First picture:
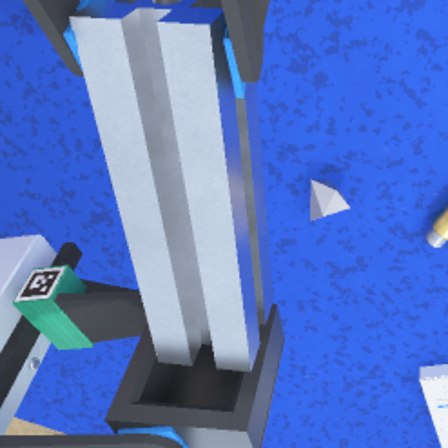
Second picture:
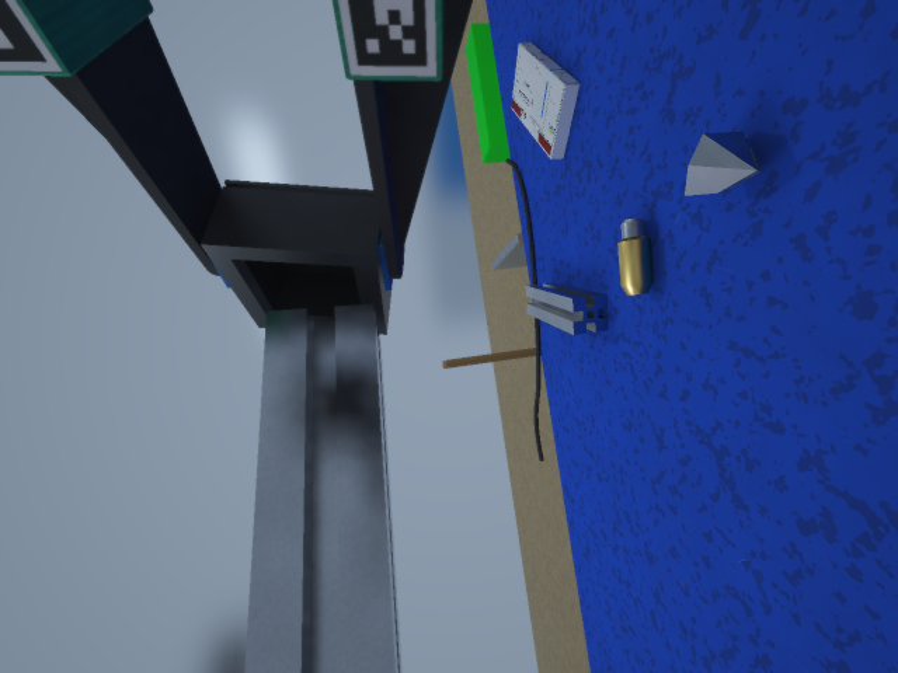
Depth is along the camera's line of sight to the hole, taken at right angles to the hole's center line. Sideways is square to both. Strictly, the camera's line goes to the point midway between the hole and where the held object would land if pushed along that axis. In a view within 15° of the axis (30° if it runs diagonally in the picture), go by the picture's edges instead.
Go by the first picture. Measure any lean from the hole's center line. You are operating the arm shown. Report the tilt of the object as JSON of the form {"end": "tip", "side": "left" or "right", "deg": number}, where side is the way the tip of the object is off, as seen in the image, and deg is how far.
{"end": "tip", "side": "left", "deg": 7}

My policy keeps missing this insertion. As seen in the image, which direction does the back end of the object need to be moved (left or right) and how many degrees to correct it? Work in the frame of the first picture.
Left, 7 degrees

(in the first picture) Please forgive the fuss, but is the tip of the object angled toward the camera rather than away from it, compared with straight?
Yes

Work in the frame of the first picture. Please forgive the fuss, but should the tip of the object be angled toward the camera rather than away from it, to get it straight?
No

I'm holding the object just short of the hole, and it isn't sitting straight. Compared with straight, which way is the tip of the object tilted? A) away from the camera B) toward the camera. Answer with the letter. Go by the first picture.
B

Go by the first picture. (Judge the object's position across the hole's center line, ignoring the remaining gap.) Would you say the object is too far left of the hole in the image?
No

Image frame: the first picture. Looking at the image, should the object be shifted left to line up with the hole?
Yes

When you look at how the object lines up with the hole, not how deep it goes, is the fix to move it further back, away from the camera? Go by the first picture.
No

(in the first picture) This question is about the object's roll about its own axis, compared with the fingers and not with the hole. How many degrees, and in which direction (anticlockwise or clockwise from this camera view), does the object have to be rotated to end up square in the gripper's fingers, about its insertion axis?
5°, anticlockwise

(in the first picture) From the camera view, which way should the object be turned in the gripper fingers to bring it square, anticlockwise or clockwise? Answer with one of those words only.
anticlockwise
